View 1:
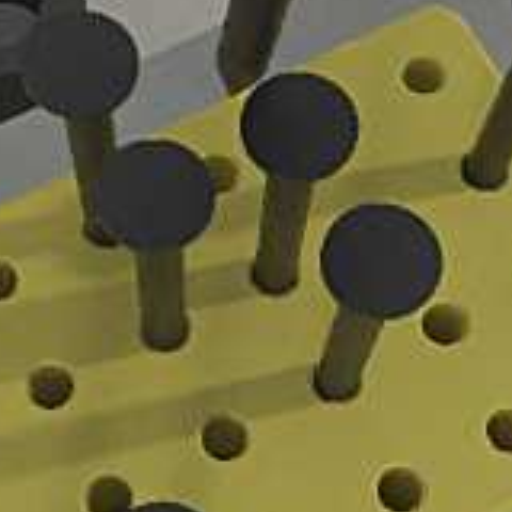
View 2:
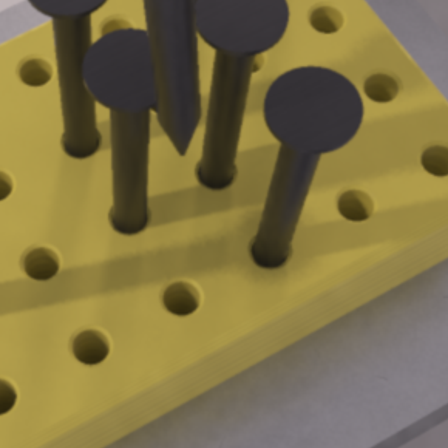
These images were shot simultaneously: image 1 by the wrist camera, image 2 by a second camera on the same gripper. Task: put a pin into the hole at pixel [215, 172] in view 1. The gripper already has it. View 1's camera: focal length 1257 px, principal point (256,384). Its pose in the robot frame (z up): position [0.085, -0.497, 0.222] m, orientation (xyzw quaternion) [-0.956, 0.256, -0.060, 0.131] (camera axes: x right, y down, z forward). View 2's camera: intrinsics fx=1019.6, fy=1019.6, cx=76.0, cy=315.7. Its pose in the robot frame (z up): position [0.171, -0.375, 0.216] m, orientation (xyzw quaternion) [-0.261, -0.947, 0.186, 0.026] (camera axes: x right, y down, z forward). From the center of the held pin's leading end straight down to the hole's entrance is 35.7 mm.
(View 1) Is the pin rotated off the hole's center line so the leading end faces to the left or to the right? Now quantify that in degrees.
5.7° left
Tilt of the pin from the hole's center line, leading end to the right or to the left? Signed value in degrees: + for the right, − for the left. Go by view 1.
-5.7
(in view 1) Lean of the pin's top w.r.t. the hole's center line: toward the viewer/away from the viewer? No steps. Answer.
Toward
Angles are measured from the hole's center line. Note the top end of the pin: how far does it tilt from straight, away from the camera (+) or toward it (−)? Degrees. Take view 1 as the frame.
-5.1°
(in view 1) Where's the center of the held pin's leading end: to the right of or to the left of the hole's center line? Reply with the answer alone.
Right
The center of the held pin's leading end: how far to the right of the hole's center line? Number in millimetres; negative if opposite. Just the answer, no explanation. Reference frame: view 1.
2
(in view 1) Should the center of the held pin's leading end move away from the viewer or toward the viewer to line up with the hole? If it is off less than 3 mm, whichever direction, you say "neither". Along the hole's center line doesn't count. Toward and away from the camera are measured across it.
Away
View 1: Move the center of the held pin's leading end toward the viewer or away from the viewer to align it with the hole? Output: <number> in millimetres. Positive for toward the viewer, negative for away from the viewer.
-7
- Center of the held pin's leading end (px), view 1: (232,94)
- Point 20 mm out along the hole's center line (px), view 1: (218,105)
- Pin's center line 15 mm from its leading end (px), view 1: (249,35)
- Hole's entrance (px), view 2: (181,297)
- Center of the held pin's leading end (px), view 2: (182,153)
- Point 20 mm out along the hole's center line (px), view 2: (188,247)
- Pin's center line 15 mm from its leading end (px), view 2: (176,85)
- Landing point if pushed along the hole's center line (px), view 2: (172,259)
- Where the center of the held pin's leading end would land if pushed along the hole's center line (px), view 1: (224,217)
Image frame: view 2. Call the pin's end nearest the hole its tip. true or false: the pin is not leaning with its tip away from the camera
true
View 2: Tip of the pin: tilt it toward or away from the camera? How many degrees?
Away, 4.5°
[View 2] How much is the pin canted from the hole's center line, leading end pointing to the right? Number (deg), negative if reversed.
6.2
